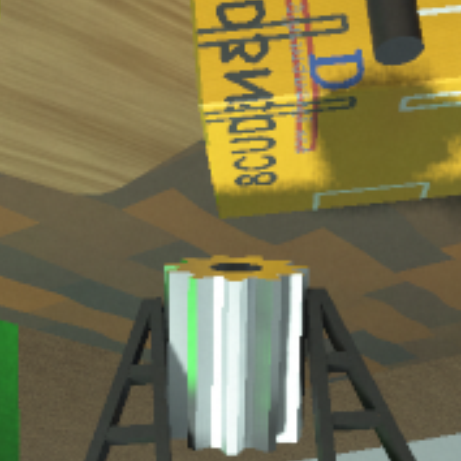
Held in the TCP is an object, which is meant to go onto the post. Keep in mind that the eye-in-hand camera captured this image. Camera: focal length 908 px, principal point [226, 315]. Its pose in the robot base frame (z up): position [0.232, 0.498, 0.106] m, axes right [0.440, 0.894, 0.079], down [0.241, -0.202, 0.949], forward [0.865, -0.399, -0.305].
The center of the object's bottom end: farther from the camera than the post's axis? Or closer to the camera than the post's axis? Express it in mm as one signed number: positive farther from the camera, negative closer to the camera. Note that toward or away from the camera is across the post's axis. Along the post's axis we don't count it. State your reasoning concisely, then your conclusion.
Leading end at [236, 267], post at [398, 51]
Gap along the axis ≈ 18.5 mm
Pushed straight on, it lands at [225, 148]
Its miss has a component of 71.2 px farther from the camera
Scale that way ≈ 3.84 px/mm
Offset = 71.2 / 3.84 = 18.5 mm
Answer: +18.5
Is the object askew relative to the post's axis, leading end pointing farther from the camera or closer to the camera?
Closer
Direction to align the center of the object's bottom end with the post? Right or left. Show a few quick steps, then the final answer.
Leading end at [236, 267], post at [398, 51]
Gap along the axis ≈ 18.5 mm
Pushed straight on, it lands at [225, 148]
Its miss has a component of 182.3 px left
Scale that way ≈ 7.5 px/mm
Offset = 182.3 / 7.5 = 24.3 mm
Answer: Right
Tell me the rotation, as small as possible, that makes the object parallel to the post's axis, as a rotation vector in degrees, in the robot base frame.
[-18, -26, 0]
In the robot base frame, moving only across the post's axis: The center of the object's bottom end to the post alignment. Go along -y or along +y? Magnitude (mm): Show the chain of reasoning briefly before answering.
Move right ≈ 24.3 mm, along [0.31, 0.95, 0.00]
Move farther from the camera ≈ -18.6 mm, along [0.95, -0.31, 0.00]
y: 24.3 × 0.95 + -18.6 × -0.31 = 28.9 mm
Answer: 28.9 mm +y
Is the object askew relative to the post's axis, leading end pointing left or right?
Right
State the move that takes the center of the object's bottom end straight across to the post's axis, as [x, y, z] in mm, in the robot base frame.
[-10.2, 28.8, 0.0]
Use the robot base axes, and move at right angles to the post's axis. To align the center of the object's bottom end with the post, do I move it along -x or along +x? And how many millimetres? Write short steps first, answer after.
Move right ≈ 24.3 mm, along [0.31, 0.95, 0.00]
Move farther from the camera ≈ -18.6 mm, along [0.95, -0.31, 0.00]
x: 24.3 × 0.31 + -18.6 × 0.95 = -10.1 mm
Answer: 10.1 mm -x
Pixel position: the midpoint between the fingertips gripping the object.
[233, 298]
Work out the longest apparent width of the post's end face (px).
52
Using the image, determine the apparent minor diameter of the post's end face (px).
27
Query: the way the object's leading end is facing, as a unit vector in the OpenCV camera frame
[0.02, -0.97, -0.23]
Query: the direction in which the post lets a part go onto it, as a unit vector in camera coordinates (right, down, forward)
[-0.08, -0.95, 0.30]
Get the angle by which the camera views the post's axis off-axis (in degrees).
58
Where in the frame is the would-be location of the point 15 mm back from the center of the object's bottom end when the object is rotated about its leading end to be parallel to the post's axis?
[245, 371]
